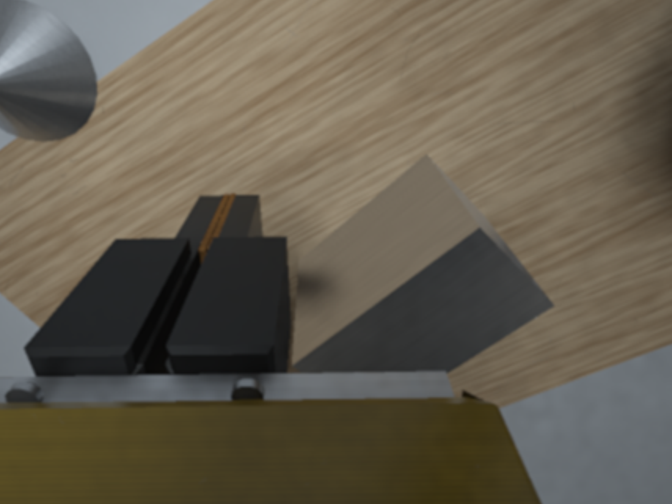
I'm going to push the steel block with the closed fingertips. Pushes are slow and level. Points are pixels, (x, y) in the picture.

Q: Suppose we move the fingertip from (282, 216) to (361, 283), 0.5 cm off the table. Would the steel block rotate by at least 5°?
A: Yes
